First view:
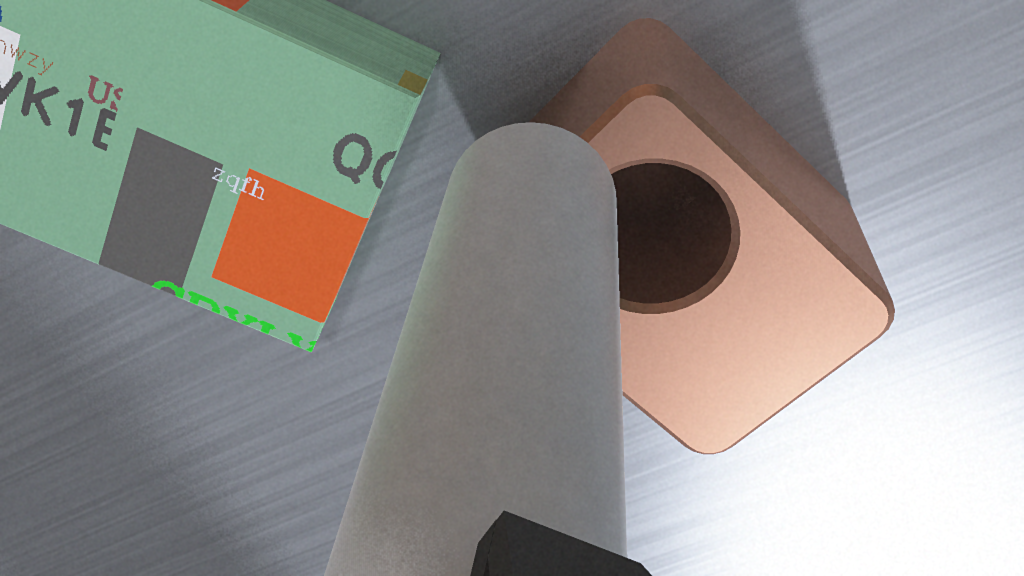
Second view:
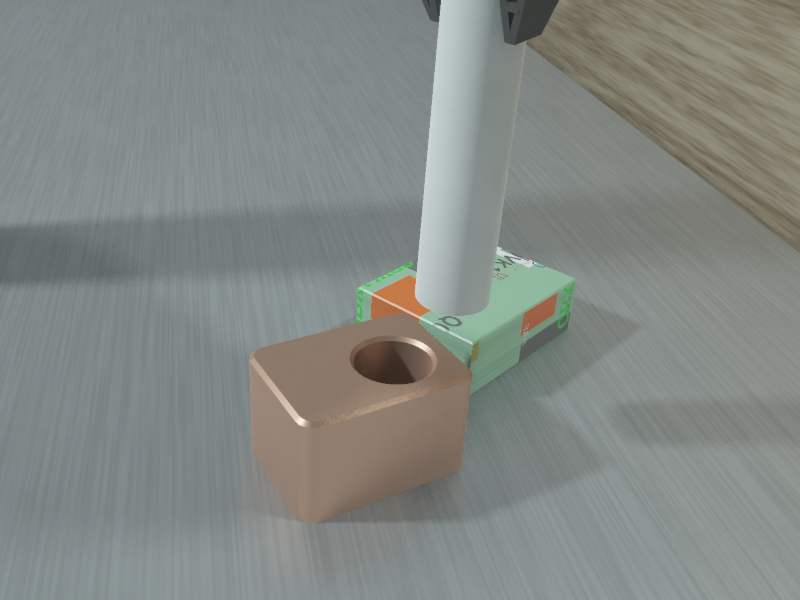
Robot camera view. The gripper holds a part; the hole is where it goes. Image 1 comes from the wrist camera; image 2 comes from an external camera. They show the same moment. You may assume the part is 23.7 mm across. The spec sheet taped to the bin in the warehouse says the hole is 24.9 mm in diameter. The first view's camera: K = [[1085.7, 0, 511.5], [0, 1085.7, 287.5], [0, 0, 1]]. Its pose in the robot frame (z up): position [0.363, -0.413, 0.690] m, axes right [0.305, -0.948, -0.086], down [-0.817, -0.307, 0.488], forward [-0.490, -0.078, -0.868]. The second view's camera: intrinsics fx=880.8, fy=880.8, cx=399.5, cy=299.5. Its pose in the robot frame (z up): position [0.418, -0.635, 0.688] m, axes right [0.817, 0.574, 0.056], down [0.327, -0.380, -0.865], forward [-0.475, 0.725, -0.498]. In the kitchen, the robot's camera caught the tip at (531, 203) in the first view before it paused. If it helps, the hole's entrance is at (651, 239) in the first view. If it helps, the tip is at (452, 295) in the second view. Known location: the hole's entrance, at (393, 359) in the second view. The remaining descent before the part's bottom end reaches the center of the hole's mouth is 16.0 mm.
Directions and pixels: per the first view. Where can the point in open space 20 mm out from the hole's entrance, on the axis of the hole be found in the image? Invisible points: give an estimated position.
(655, 302)
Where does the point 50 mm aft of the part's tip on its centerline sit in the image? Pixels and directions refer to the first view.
(503, 407)
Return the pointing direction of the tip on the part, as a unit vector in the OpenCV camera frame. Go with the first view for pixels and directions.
[0.07, -0.47, 0.88]
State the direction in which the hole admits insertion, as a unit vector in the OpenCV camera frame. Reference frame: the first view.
[0.09, -0.49, 0.87]
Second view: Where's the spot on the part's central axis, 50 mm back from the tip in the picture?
(469, 146)
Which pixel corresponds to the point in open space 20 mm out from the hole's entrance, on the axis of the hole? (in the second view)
(397, 303)
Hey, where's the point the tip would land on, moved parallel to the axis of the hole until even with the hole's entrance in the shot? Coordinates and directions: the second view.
(448, 338)
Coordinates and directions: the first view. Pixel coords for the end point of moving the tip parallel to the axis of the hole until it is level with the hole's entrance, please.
(538, 159)
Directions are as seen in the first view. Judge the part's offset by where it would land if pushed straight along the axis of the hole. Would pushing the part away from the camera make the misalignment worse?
No
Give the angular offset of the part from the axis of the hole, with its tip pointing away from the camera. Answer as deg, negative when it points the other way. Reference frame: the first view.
1
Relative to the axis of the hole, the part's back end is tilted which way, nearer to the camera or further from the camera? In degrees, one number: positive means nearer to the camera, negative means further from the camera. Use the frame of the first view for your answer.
1
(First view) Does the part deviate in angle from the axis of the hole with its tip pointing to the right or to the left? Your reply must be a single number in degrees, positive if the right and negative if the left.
-1
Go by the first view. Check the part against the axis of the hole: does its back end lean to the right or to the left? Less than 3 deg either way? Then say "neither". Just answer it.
neither
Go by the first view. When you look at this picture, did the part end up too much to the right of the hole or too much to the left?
left
